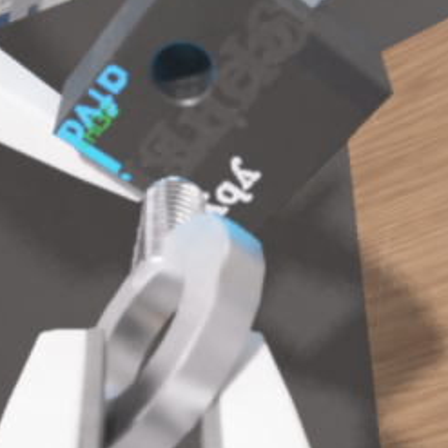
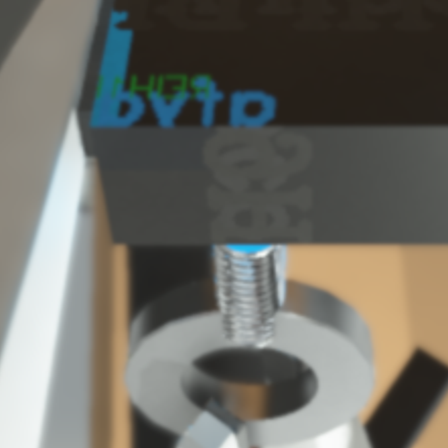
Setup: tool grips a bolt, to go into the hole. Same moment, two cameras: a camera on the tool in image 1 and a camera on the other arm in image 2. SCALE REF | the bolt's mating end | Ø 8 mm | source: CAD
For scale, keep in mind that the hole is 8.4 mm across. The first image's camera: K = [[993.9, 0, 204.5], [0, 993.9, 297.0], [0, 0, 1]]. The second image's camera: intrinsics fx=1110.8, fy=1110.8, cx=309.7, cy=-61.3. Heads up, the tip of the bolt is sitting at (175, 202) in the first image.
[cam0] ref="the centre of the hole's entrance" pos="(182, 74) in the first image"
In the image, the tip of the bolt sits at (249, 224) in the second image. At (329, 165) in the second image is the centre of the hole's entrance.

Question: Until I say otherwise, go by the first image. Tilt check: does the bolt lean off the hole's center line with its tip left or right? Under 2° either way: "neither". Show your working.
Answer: Tip at (175, 202)
30 mm back along its center line: (154, 359)
If it were straight, that would be at (167, 359)
The difference has a component of 13.8 px left
At about 9.61 px/mm, that's 13.8 / 9.61 = 1.4 mm
Its back end leans asin(1.4 / 30) = 3° that way, so its tip points right
Final answer: Right
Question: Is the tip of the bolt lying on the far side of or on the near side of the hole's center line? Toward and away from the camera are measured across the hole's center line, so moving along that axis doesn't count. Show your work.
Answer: The first image: tip at (175, 202), hole at (182, 74)
The second image: tip at (249, 224), hole at (329, 165)
Let g be the gap along the axis, d the offset away from the first image's camera, and s the offset to the right in the first image
s ≈ -0.2 mm
In the first image it looks 16.1 mm out along the axis: 0.43 g + 0.9 d = 16.1
In the second image it looks 6.4 mm out along the axis: 0.62 g - 0.43 d - 0.66 s = 6.4
Solving: g = 16.9 mm, d = 9.8 mm
Final answer: Far side
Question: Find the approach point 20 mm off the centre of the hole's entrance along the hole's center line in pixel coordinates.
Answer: (179, 148)
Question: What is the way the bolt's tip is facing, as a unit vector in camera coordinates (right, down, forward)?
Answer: [0.05, -0.62, 0.78]
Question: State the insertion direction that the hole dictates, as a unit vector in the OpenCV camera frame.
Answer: [0.00, -0.62, 0.78]
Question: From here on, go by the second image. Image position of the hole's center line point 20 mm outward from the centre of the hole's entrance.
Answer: (326, 286)
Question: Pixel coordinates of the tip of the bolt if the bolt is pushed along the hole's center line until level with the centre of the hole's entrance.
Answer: (243, 120)
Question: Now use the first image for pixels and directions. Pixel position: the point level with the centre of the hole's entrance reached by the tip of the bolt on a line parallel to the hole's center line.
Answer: (178, 138)
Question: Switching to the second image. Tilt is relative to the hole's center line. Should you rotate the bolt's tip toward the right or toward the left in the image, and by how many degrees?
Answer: Toward the left, 2°
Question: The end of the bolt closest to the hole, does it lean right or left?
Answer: It leans right.
